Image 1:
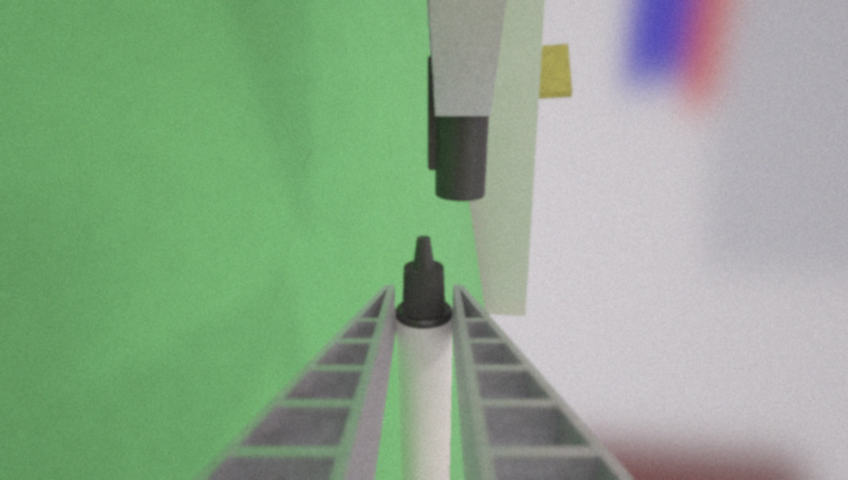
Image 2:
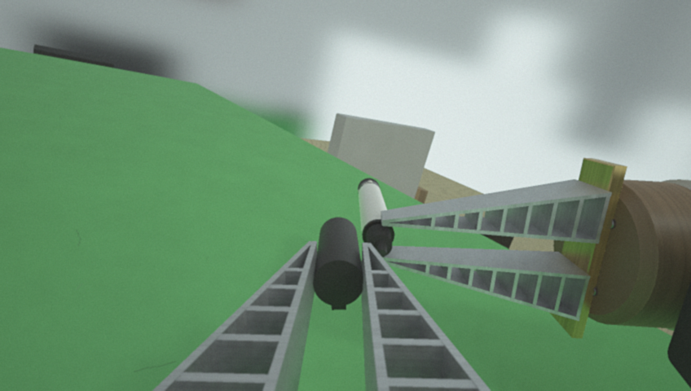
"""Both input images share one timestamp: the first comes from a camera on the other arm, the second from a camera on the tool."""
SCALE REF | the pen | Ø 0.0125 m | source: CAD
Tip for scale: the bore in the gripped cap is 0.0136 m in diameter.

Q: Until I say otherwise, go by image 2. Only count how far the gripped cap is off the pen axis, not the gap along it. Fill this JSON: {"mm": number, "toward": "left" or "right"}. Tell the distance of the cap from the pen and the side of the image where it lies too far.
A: {"mm": 18.1, "toward": "left"}

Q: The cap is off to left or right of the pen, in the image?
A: Left

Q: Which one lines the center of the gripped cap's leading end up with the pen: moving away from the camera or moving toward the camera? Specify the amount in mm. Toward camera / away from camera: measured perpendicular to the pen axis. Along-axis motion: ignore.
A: Away, 13.3 mm

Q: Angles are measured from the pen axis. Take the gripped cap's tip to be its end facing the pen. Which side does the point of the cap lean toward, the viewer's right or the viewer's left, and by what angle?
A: The viewer's left, 2.1°

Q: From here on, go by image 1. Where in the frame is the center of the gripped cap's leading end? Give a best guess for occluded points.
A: [459, 194]

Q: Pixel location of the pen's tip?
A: [423, 237]

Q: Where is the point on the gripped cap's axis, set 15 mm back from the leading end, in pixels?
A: [461, 145]

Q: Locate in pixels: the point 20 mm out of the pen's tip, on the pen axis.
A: [423, 163]

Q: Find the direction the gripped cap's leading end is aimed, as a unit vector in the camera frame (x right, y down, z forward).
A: [0.00, 0.93, 0.36]

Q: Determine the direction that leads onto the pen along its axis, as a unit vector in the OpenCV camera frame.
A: [0.00, 0.95, 0.32]

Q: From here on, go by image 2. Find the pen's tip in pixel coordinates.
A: [382, 253]

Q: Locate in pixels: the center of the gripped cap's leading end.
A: [338, 234]

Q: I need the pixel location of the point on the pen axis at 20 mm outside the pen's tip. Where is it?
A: [386, 275]

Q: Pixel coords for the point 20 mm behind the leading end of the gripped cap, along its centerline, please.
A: [338, 254]

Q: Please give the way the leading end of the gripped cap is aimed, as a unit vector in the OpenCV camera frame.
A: [-0.04, -0.26, 0.97]

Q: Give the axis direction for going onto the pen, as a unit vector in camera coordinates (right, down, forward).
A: [0.00, -0.26, 0.97]

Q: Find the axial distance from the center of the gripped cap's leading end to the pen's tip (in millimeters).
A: 7.3 mm

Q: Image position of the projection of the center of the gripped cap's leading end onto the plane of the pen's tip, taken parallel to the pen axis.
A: [338, 228]

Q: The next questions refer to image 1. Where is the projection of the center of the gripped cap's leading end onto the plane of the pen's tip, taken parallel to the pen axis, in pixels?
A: [459, 217]
